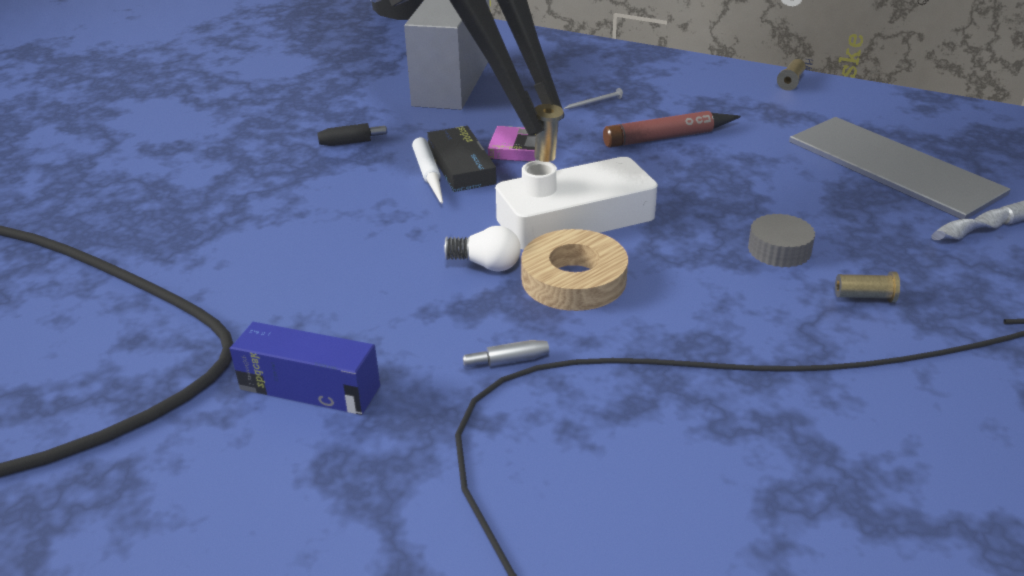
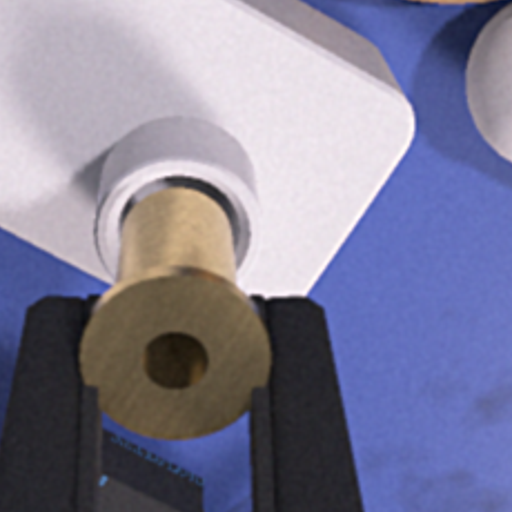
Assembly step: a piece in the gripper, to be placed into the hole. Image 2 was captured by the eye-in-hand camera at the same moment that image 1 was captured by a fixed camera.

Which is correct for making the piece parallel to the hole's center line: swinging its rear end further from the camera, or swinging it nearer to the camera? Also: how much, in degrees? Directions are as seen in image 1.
Further, 3°

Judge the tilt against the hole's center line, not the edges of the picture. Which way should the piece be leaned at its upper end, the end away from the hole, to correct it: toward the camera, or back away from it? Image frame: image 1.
Back away from it

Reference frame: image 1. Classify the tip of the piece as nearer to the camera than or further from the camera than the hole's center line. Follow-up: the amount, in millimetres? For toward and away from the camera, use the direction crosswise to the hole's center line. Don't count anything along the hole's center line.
Nearer, 1.9 mm

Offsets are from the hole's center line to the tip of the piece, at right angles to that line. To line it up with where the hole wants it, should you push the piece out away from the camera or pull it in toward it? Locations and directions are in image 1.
Push out

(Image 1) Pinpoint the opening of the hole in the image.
(539, 168)

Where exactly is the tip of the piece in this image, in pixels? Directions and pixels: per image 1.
(544, 156)

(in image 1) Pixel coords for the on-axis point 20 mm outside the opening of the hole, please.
(539, 133)

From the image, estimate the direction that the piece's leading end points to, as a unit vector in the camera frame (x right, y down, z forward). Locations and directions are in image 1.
[-0.05, 0.78, 0.62]

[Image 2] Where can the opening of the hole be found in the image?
(178, 235)

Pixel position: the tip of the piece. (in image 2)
(176, 240)

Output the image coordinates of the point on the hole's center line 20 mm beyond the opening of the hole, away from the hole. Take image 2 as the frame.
(178, 332)

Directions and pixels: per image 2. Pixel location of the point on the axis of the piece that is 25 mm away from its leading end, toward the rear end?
(175, 355)

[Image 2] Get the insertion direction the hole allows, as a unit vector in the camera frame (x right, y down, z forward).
[0.00, -0.22, 0.97]

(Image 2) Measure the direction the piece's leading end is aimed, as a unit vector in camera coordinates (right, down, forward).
[0.00, -0.14, 0.99]

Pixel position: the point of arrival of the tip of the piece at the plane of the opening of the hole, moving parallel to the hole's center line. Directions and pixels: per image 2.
(176, 206)

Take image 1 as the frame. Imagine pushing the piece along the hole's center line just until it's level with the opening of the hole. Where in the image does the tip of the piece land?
(544, 170)
